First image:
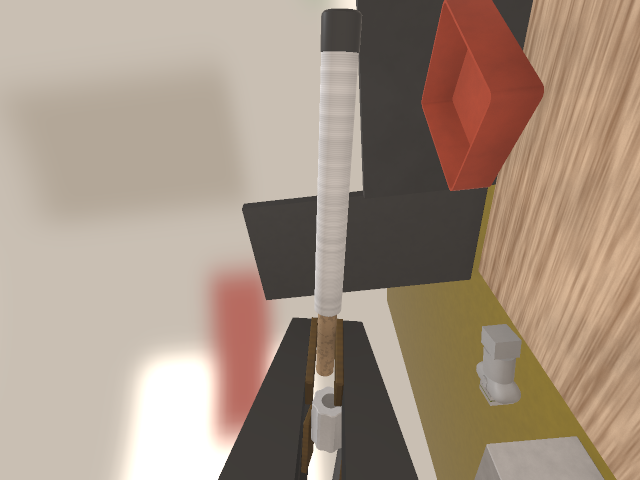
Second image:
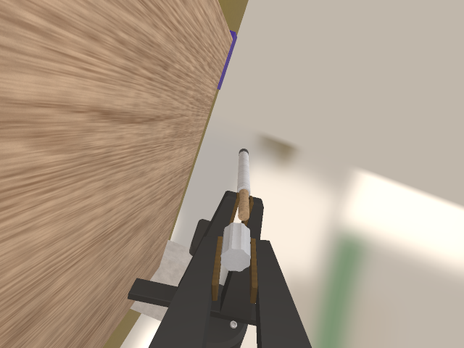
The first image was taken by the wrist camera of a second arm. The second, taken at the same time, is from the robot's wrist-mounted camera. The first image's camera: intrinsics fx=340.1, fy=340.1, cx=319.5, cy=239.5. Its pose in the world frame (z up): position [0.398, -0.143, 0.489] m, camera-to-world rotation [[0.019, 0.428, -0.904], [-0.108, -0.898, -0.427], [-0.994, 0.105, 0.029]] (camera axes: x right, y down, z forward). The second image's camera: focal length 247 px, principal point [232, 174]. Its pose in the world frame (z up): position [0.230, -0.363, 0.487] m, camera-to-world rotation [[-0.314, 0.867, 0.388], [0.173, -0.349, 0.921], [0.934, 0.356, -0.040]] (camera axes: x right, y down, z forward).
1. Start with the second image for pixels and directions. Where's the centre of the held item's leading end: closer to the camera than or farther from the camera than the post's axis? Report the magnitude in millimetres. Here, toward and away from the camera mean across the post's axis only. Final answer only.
farther, 2.6 mm
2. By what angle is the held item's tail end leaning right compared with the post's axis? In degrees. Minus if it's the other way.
-0.5
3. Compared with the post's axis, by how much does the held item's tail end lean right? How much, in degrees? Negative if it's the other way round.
-0.5
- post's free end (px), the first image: [324, 369]
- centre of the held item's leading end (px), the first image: [330, 400]
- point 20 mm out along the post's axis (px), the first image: [323, 406]
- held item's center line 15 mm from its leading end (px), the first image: [329, 428]
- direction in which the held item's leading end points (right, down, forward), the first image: [0.03, -0.92, -0.40]
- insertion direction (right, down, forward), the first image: [0.03, -0.90, -0.43]
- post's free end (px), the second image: [243, 216]
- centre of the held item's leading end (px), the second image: [236, 232]
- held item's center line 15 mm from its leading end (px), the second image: [235, 253]
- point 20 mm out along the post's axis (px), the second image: [243, 238]
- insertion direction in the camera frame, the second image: [0.04, -0.39, 0.92]
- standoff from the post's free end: 12.3 mm
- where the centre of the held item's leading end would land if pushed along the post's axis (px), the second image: [237, 219]
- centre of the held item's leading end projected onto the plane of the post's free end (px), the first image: [332, 377]
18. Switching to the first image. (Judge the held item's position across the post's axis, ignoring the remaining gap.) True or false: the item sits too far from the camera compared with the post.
False
